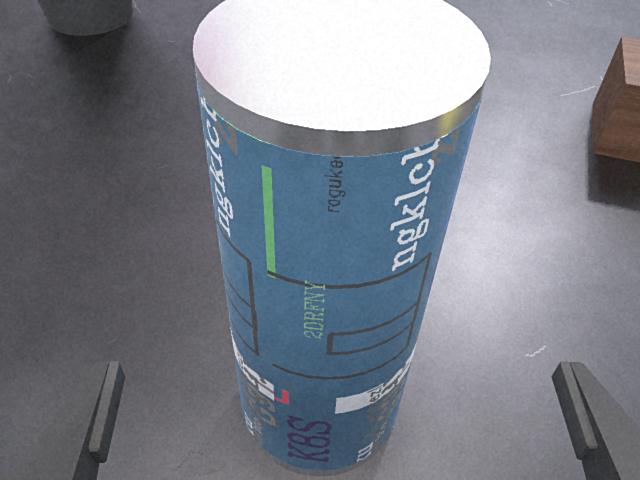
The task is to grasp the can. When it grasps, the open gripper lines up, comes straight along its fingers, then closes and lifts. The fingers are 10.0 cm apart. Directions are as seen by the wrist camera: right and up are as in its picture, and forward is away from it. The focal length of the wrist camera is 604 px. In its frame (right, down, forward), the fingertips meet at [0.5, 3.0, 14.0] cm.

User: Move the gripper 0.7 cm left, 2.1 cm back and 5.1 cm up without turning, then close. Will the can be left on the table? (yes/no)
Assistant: no
